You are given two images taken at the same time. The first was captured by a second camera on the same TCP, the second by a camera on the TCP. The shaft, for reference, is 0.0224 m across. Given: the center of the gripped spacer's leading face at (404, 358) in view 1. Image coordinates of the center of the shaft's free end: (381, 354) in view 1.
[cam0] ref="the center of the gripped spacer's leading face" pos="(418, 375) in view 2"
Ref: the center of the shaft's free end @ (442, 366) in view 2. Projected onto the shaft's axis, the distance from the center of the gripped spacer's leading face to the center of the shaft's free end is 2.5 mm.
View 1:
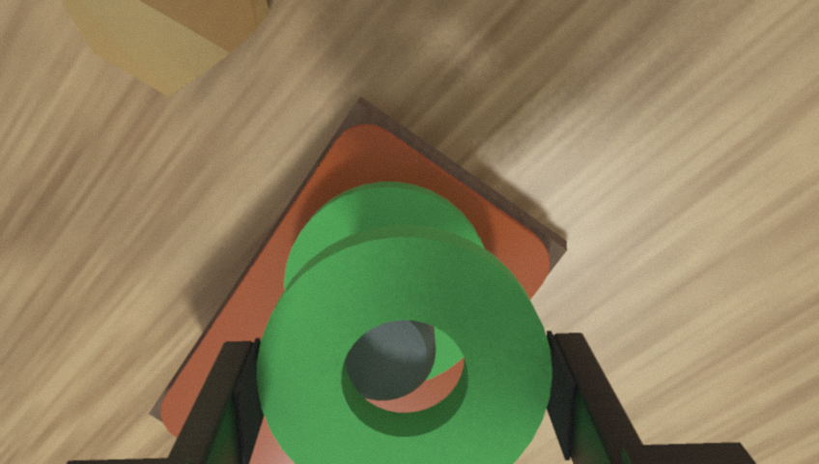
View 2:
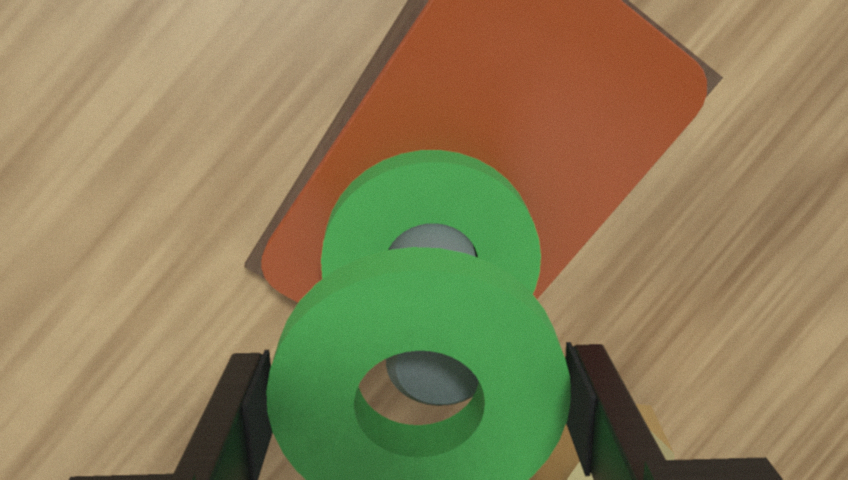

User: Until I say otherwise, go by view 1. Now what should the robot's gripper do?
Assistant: Move the gripped spacer 5 mm left and 1 mm away from the camera. Then slide it straight on.
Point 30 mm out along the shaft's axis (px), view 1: (372, 428)
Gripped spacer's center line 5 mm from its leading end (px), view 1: (404, 369)
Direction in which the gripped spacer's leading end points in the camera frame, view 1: [-0.01, -0.25, 0.97]
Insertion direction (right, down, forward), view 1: [0.00, -0.23, 0.97]
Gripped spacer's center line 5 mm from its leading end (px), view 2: (419, 391)
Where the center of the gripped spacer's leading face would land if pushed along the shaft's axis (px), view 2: (418, 367)
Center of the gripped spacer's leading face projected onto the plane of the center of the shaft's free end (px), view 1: (404, 353)
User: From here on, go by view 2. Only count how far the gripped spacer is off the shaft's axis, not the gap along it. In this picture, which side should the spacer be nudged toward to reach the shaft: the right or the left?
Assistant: It should be nudged toward the right.
